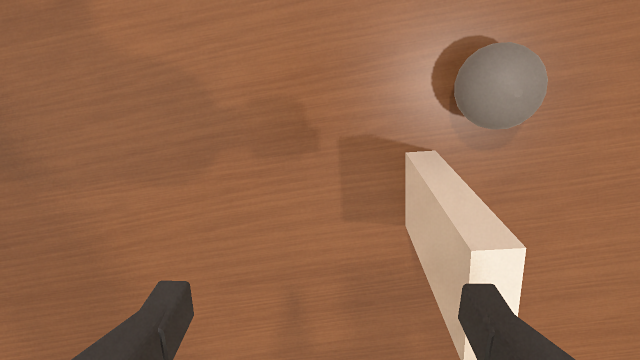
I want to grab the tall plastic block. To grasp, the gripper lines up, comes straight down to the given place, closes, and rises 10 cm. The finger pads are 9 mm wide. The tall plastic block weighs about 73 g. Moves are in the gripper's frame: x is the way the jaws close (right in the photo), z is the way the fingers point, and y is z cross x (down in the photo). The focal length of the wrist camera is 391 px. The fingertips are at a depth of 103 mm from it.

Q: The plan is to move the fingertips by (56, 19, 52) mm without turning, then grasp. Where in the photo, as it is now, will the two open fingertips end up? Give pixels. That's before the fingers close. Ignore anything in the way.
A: (377, 259) and (552, 260)

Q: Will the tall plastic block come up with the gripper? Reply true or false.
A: true

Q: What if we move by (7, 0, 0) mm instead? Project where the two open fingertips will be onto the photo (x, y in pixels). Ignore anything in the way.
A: (220, 299) and (488, 301)

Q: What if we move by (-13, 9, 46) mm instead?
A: (198, 241) and (382, 242)
